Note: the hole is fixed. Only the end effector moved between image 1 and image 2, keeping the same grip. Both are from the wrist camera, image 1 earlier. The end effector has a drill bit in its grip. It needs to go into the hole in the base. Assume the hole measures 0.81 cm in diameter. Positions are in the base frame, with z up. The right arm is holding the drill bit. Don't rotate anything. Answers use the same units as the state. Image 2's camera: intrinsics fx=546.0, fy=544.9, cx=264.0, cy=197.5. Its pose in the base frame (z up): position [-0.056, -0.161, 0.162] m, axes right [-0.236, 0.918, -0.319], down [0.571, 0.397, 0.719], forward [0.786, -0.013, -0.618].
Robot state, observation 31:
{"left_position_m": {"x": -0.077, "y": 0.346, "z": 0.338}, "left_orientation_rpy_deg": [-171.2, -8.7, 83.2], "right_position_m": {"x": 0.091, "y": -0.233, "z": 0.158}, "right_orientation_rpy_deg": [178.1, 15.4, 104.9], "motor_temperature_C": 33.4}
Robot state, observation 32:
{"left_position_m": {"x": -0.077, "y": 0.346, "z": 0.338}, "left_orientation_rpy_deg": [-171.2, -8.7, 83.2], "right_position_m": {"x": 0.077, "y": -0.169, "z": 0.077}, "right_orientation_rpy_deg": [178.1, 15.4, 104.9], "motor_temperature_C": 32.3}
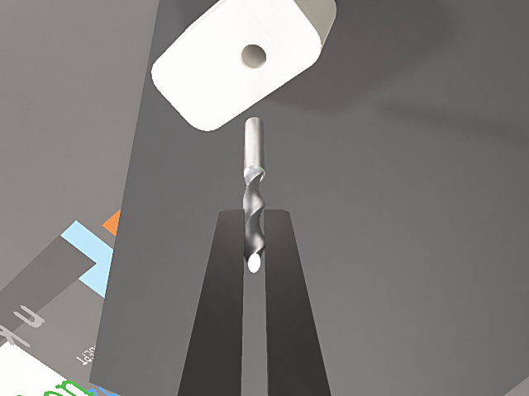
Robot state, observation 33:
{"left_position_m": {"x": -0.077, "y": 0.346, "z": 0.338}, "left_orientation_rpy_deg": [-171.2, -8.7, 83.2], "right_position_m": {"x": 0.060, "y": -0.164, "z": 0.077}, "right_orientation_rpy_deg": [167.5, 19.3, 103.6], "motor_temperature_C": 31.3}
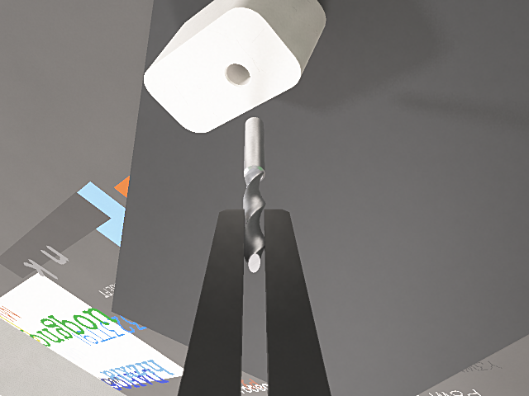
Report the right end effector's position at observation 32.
{"x": 0.077, "y": -0.169, "z": 0.077}
